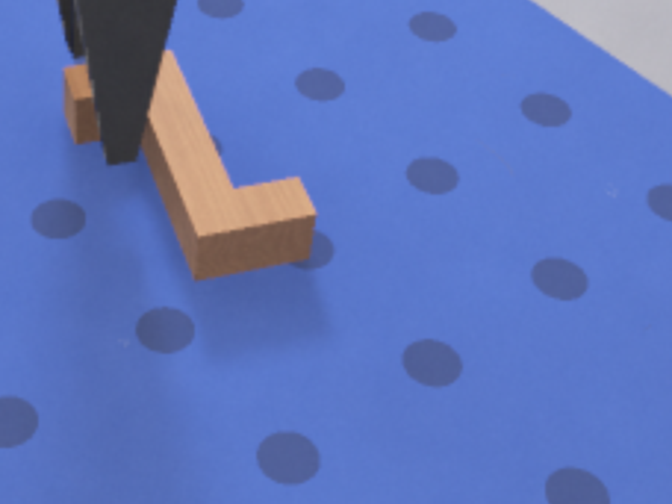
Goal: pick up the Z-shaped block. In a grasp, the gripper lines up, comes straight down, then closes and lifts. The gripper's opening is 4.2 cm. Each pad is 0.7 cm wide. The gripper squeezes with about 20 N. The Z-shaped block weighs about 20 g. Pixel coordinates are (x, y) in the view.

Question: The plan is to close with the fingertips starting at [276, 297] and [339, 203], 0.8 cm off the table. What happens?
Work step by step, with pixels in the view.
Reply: Way in: clear.
The fingers overlap it by 1.1 cm from their tips.
They only catch its edge, so the first finger pushes it aside.
Answer: A finger catches its edge, and pushes it aside.
